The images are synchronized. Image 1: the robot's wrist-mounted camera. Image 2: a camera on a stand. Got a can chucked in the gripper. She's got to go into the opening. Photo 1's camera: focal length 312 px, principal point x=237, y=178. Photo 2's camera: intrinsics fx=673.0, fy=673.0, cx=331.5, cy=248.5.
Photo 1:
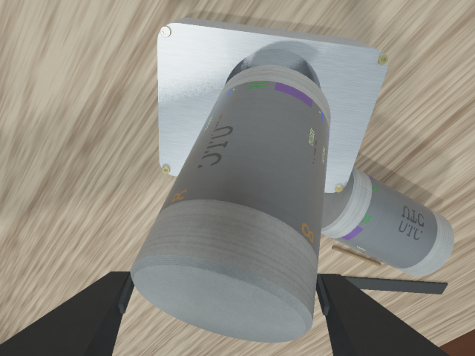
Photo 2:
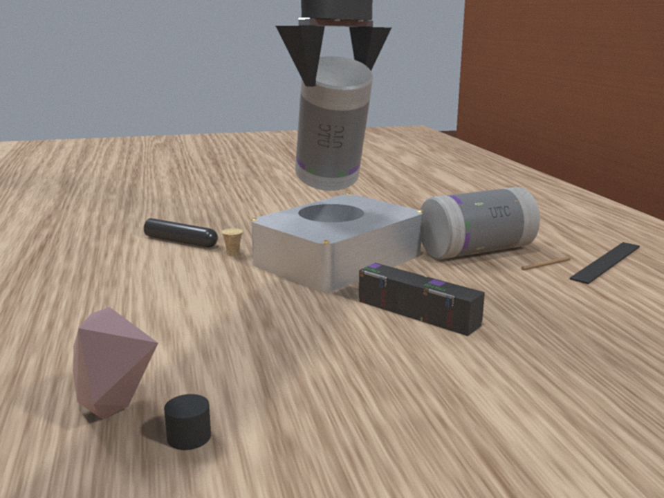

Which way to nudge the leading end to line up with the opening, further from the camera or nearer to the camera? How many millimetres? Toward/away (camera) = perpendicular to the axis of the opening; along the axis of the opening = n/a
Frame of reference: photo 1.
Further, 4.4 mm
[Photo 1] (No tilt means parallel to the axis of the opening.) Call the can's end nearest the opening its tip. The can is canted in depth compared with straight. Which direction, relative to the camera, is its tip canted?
Toward the camera
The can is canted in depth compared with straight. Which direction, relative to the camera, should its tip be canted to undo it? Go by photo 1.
Away from the camera
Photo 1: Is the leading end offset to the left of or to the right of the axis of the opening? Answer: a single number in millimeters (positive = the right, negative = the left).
-1.5
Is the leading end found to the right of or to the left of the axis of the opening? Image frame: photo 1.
Left
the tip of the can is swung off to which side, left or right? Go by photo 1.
right
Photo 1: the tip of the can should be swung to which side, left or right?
left
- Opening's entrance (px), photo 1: x=271, y=101
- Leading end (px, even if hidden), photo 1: x=272, y=116
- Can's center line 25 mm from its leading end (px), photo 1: x=264, y=145
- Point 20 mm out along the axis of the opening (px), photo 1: x=273, y=110
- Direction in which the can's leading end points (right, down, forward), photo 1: [0.25, -0.72, 0.64]
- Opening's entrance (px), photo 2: x=331, y=212
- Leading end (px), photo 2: x=326, y=173
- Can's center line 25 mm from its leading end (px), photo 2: x=329, y=151
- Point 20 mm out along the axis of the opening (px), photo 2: x=331, y=193
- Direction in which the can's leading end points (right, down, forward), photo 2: [-0.10, 0.76, 0.64]
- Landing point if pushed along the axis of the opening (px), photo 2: x=326, y=212
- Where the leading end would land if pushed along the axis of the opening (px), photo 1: x=267, y=95
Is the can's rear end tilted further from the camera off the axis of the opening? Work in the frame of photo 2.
No
